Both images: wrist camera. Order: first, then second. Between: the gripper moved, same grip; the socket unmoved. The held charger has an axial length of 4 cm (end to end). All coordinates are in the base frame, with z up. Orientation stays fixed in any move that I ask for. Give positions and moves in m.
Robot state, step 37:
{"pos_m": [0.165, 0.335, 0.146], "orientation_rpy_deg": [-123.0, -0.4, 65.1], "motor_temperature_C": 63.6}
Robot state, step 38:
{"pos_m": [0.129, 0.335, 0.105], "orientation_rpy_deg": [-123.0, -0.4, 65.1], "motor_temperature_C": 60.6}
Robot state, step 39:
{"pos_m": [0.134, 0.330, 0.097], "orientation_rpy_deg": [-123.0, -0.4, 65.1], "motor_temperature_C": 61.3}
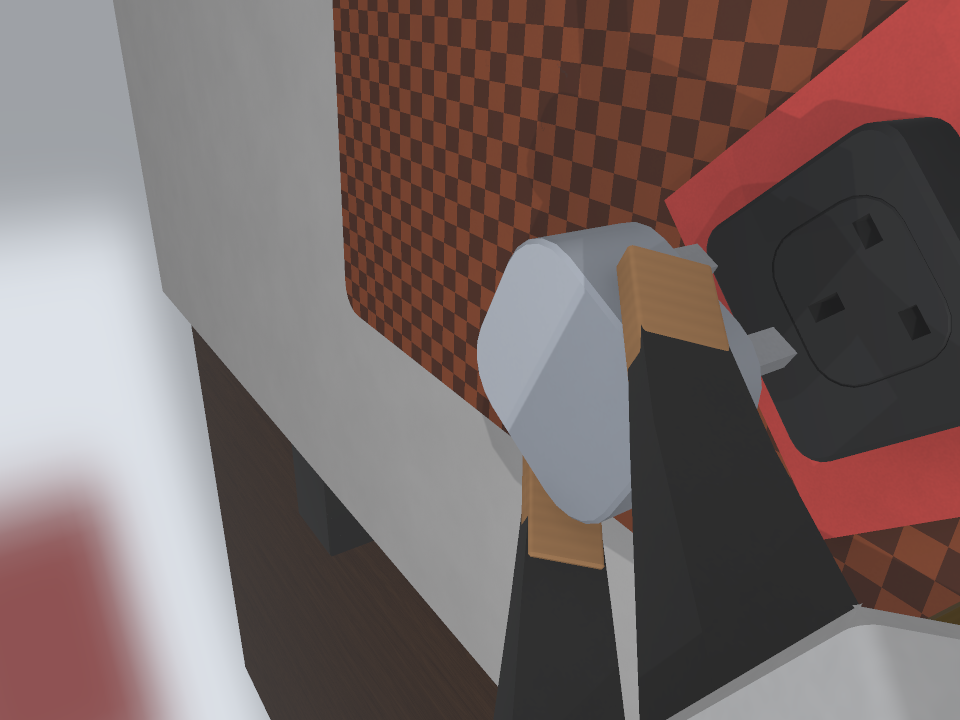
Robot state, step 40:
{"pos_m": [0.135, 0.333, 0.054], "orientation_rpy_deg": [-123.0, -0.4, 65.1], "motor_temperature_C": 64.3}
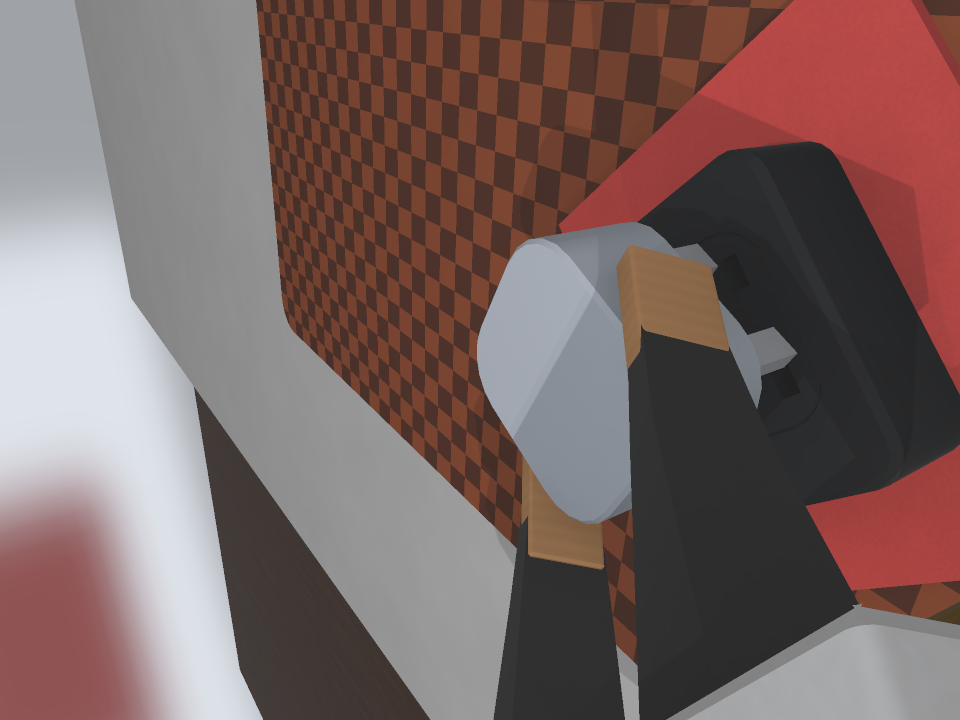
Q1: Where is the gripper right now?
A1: [0.135, 0.333, 0.054]
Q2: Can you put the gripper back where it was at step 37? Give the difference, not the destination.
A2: [0.030, 0.002, 0.092]
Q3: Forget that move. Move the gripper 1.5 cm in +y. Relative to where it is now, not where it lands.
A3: [0.000, 0.015, 0.000]
